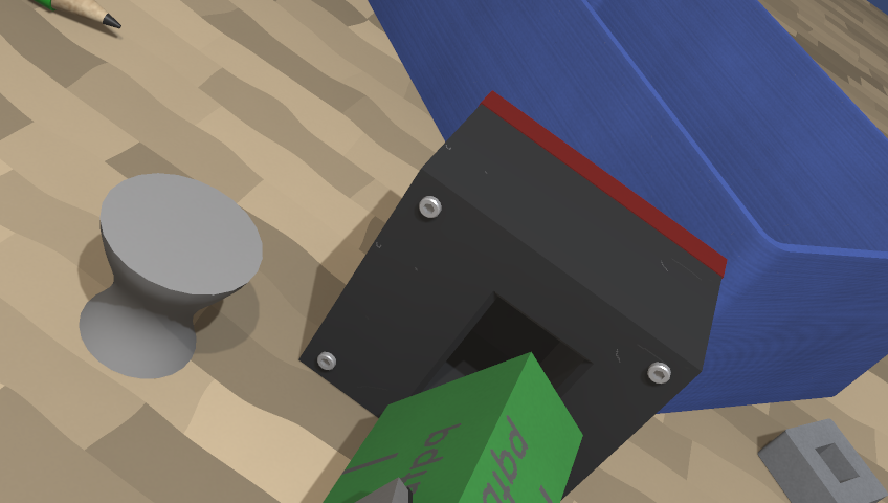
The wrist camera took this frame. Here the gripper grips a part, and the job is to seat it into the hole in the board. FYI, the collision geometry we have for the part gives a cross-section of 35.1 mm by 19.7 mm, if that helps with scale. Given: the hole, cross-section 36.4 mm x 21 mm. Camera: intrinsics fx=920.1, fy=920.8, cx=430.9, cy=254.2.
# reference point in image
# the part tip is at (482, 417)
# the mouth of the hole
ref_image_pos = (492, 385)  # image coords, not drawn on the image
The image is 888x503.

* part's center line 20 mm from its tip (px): (450, 482)
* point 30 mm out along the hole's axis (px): (441, 482)
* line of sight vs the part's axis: 40.1°
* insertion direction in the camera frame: [0.36, -0.47, 0.81]
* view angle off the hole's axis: 41.0°
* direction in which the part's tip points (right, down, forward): [0.34, -0.43, 0.84]
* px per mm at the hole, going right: 4.9
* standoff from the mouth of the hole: 9.9 mm
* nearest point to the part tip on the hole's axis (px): (477, 414)
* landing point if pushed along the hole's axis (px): (497, 388)
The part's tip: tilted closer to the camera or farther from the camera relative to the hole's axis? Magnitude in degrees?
farther, 2.9°
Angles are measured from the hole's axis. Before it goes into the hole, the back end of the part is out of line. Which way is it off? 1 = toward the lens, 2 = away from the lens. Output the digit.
1
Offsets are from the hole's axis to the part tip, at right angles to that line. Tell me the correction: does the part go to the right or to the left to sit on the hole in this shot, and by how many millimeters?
To the left, 1.2 millimeters
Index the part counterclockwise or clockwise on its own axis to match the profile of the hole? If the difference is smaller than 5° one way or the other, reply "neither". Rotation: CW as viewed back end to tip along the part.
counterclockwise
